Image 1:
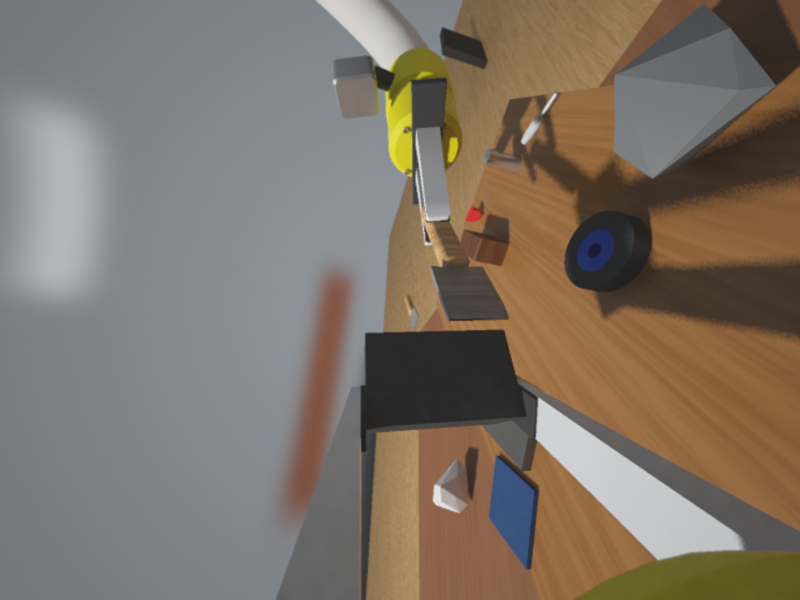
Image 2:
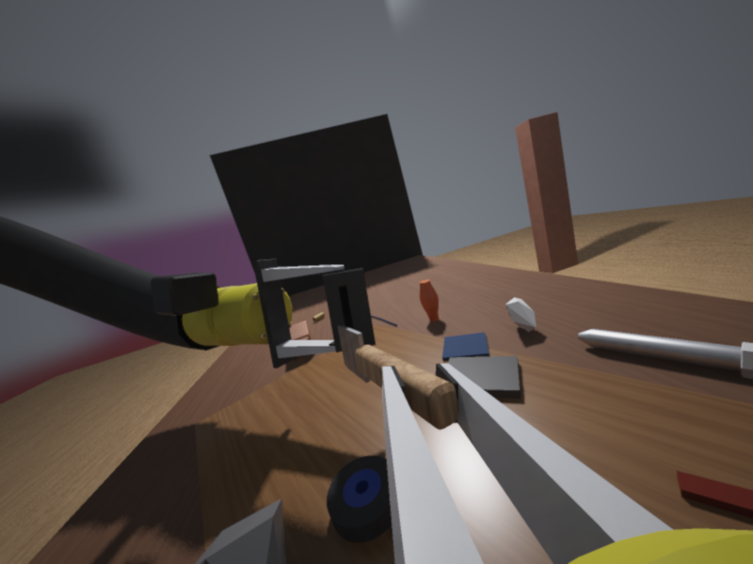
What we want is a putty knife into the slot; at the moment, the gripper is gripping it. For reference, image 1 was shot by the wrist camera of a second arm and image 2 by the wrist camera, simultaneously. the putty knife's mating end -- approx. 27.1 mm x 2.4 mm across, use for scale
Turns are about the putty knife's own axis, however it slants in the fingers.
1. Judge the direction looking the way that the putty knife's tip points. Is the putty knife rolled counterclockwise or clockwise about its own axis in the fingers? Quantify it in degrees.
counterclockwise, 10 degrees

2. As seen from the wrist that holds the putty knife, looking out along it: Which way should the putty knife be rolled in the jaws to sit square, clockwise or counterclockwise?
clockwise

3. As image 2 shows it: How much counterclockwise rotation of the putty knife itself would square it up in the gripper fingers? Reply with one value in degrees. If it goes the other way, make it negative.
-10

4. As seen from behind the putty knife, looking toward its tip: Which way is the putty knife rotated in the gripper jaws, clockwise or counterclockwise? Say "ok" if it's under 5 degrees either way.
counterclockwise
